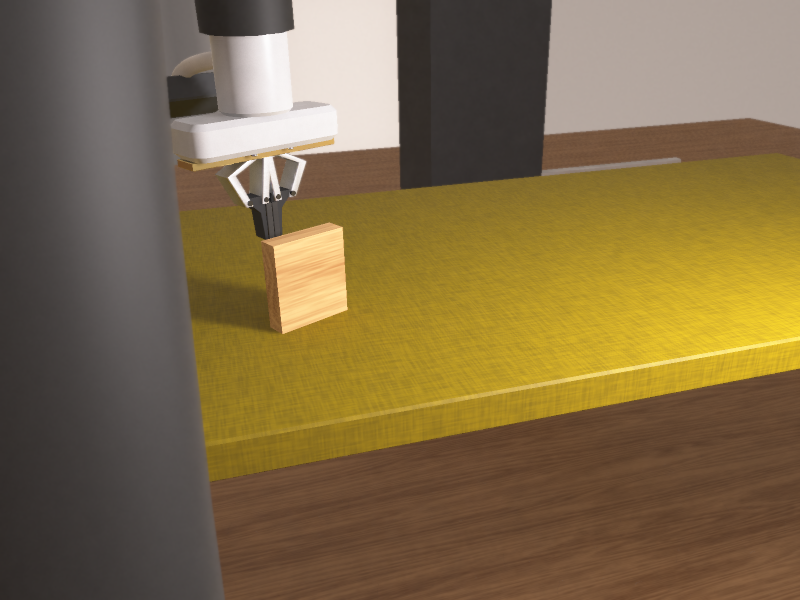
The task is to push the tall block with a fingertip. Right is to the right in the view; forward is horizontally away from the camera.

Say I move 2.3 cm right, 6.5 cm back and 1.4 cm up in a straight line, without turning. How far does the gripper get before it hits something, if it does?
About 3.4 cm
